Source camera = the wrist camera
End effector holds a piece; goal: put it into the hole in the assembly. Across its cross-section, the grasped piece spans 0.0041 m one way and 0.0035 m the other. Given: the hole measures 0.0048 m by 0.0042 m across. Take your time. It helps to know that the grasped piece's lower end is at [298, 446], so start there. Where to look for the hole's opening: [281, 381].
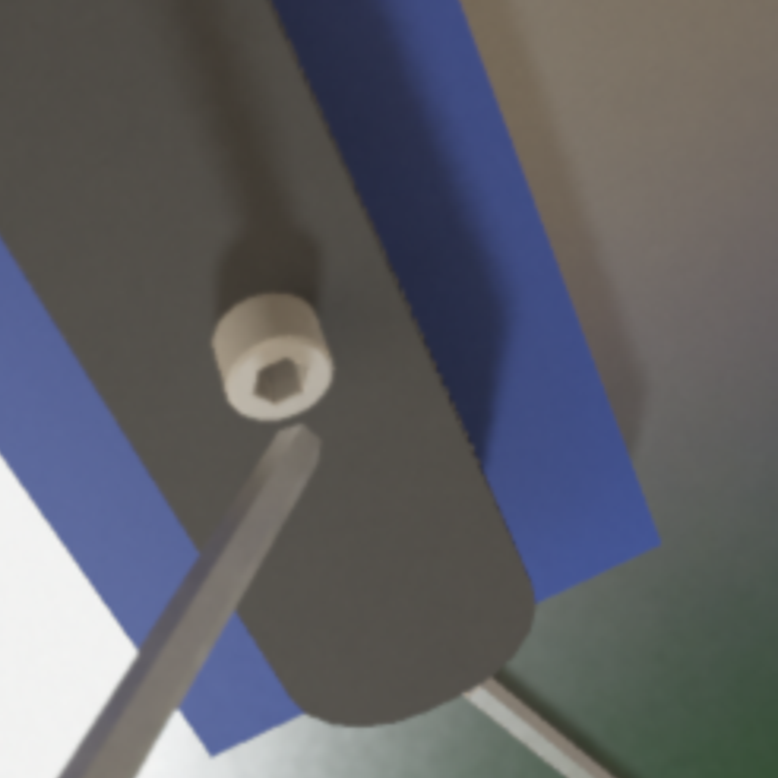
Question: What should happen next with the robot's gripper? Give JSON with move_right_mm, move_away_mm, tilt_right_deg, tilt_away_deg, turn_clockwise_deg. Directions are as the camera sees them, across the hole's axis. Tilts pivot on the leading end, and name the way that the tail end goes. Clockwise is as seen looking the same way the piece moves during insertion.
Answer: {"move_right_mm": 0.3, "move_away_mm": -4.4, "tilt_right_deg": 19, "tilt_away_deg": 29, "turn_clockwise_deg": 0}

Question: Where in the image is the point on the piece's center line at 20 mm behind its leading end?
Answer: [233, 554]

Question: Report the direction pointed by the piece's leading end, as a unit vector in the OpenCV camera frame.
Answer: [0.11, -0.17, 0.98]

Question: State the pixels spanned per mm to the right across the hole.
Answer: 12.5

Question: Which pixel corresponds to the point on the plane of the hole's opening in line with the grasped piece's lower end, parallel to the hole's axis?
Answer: [290, 419]
